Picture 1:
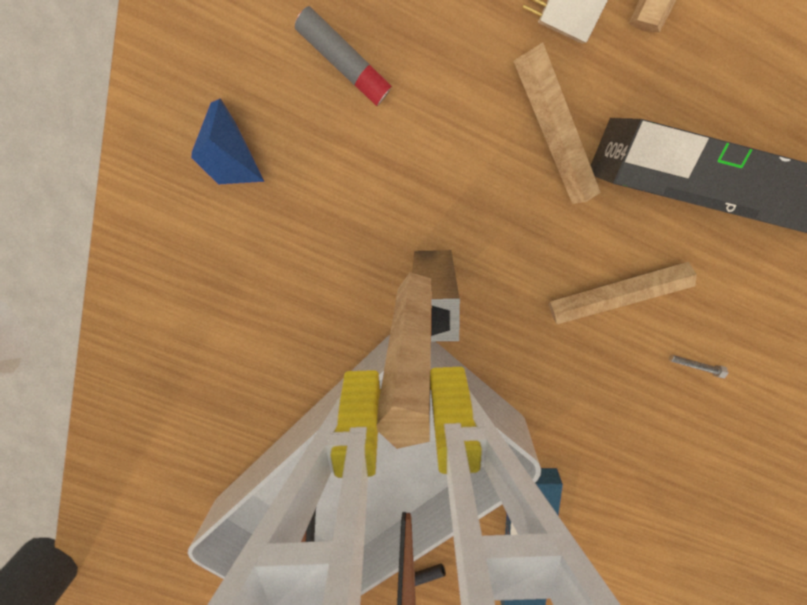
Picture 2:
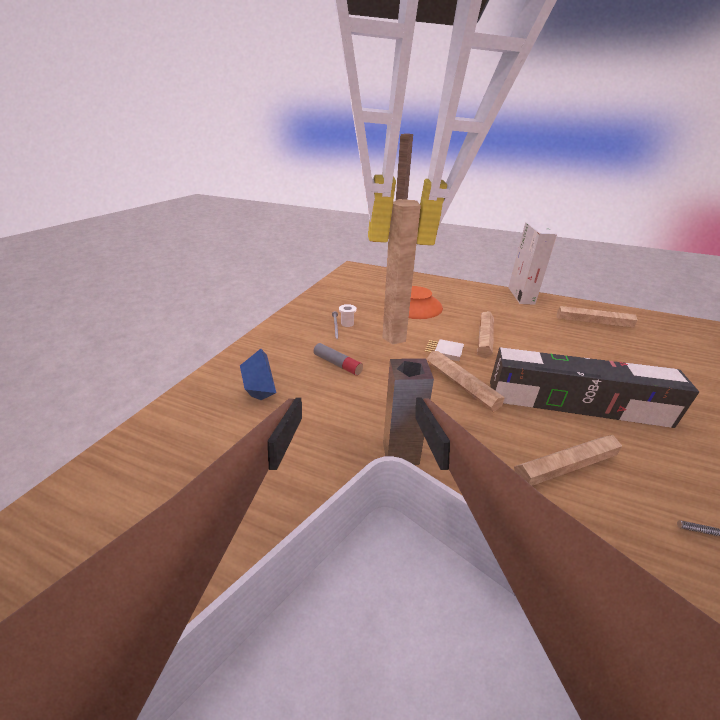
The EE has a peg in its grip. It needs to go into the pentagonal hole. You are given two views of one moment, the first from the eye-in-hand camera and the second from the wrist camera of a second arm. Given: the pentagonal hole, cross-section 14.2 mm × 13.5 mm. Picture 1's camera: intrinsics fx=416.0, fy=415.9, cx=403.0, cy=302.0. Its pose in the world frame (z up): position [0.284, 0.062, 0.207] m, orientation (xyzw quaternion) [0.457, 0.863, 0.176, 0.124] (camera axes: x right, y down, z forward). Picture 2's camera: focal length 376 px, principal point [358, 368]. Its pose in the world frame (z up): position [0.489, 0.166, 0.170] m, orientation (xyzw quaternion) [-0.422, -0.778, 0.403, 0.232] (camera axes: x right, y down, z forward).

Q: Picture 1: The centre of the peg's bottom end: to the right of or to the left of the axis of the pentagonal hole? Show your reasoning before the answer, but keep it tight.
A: Tip at [416, 288], pentagonal hole at [434, 320]
Gap along the axis ≈ 8.0 mm
Pushed straight in, it lands at [416, 280]
Its miss has a component of 18.3 px to the left
Scale that way ≈ 2.65 px/mm
Offset = 18.3 / 2.65 = 6.9 mm
Answer: Left
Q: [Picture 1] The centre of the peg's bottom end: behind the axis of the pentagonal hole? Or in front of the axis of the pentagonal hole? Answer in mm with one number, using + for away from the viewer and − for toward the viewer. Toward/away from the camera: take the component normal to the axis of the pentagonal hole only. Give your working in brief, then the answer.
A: Picture 1: tip at [416, 288], pentagonal hole at [434, 320]
Picture 2: tip at [394, 337], pentagonal hole at [411, 368]
Let g be the gap along the axis, d the offset away from picture 1's camera, and s the offset to the right in picture 1
s ≈ -6.9 mm
In picture 1 it looks -11.6 mm out along the axis: 0.46 g + 0.89 d + 0.04 s = -11.6
In picture 2 it looks 15.0 mm out along the axis: 0.83 g - 0.55 d + 0.12 s = 15.0
Solving: g = 7.9 mm, d = -16.8 mm
Answer: -16.8
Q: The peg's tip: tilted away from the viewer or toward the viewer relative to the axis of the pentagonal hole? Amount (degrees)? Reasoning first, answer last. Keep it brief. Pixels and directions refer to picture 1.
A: If it were straight, the peg would be seen about 23° from end-on
It's seen about 27° from end-on
Its rear end leans 27 - 23 = 4° away from the viewer, so its tip points toward the viewer
Answer: Toward, 4 degrees
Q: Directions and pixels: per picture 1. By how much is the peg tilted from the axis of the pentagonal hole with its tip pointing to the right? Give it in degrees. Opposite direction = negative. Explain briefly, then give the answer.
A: Tip at [416, 288]
50 mm back along its center line: [408, 378]
If it were straight, that would be at [411, 367]
The difference has a component of 2.5 px to the left
At about 4.07 px/mm, that's 2.5 / 4.07 = 0.6 mm
Its rear end leans asin(0.6 / 50) = 1° that way, so its tip points to the right
Answer: +1
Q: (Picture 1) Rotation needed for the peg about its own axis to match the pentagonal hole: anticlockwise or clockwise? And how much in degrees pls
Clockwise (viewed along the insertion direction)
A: 0 degrees
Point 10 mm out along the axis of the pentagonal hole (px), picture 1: [435, 333]
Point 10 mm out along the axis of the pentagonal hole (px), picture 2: [413, 351]
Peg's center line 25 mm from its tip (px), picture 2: [398, 294]
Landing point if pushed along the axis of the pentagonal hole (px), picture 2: [393, 350]
